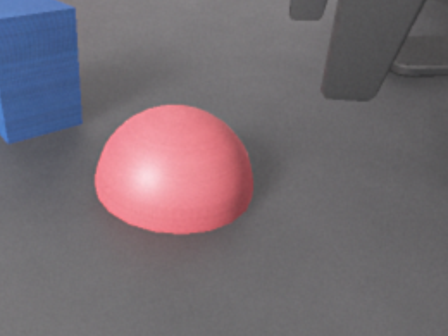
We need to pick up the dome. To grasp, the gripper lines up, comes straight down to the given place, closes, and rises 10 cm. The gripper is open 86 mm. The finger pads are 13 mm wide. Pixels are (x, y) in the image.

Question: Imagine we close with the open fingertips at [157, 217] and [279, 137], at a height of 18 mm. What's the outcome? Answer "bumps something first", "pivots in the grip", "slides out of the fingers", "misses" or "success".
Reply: slides out of the fingers
